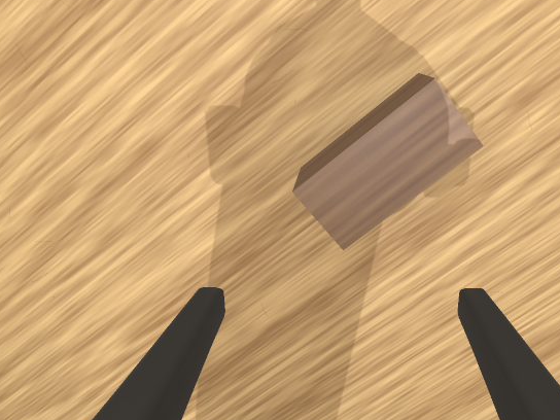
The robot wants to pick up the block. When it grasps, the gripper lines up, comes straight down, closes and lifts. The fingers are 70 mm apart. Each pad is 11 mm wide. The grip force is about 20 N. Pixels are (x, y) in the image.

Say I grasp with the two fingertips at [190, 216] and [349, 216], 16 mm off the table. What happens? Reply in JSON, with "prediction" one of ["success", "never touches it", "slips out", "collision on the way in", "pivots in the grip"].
{"prediction": "collision on the way in"}
